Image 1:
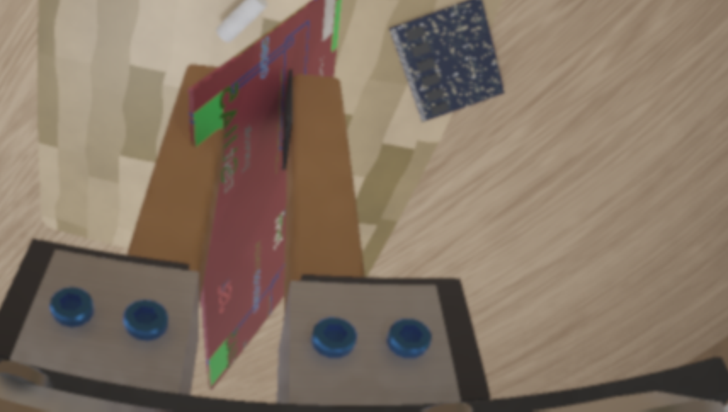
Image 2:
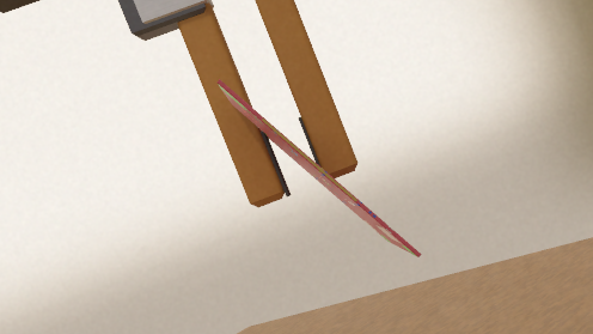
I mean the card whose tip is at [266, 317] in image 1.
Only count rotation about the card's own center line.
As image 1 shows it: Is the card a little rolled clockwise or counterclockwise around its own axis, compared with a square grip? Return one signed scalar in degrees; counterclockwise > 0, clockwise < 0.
-28
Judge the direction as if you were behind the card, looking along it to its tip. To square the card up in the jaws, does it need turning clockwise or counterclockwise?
Counterclockwise
